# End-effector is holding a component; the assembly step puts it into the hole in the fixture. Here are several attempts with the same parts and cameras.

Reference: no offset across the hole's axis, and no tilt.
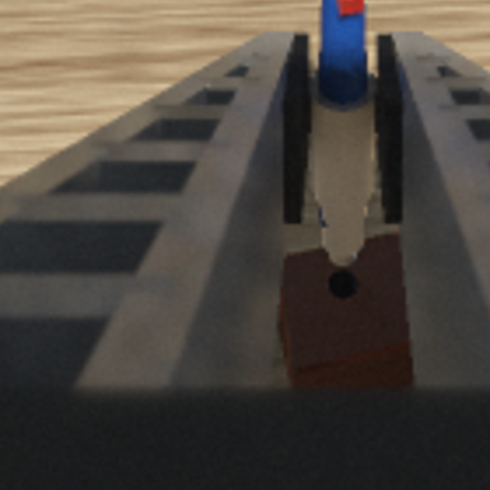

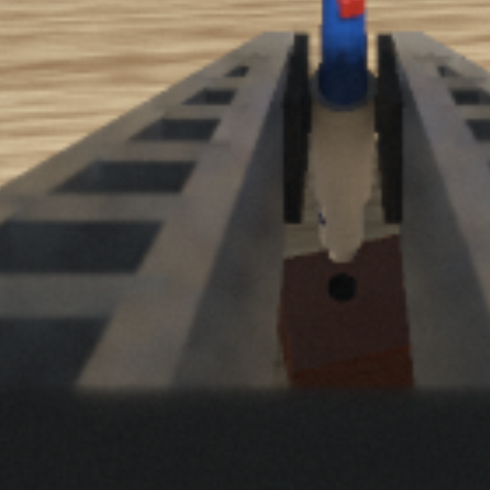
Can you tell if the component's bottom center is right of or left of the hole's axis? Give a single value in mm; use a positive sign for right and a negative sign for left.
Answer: -0.1
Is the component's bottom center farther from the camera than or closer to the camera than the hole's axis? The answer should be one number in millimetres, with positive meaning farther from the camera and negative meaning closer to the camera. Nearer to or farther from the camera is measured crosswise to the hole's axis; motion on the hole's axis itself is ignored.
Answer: 0.3
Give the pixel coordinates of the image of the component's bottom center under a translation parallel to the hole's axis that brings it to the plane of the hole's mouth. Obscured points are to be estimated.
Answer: (341, 286)

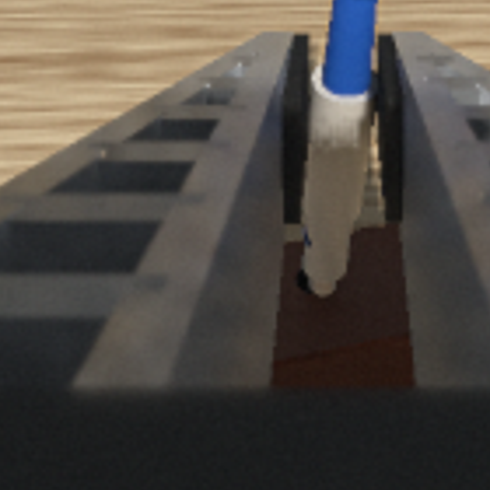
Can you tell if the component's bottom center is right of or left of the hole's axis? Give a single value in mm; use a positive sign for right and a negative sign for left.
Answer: 1.7
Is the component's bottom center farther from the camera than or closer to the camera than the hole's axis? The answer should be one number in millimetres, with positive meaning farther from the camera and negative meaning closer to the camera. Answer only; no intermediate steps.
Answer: -2.6
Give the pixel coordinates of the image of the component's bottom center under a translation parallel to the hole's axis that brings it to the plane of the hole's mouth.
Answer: (322, 293)

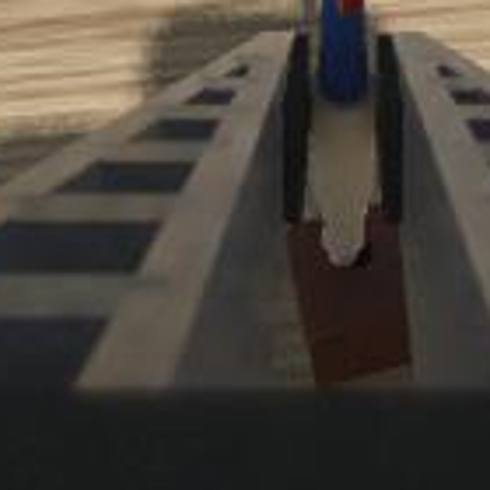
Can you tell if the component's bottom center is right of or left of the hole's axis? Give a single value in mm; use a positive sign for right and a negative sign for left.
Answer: -2.4
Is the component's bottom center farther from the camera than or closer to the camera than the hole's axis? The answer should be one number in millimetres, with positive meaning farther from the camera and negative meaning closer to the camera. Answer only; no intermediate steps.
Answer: -1.6
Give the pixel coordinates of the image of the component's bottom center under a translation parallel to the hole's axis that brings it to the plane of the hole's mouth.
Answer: (343, 262)

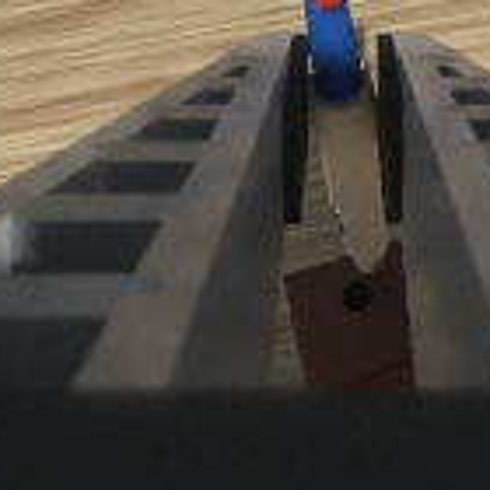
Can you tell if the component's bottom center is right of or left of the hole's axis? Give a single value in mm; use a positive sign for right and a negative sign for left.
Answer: 3.6
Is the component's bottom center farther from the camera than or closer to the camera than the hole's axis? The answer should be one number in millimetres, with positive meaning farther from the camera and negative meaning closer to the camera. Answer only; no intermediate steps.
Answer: 3.3
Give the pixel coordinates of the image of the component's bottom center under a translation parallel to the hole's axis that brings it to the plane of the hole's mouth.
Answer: (372, 271)
